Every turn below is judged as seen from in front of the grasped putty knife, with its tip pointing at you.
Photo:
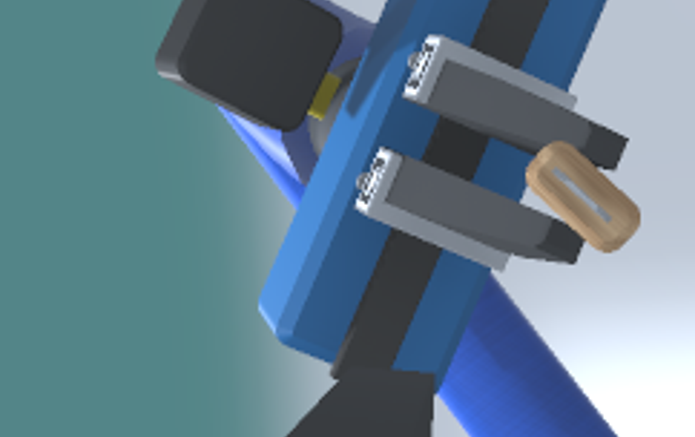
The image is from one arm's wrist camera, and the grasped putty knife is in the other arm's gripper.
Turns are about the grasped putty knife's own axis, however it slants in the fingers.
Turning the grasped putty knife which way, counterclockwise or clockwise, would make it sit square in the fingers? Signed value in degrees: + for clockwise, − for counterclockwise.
-19
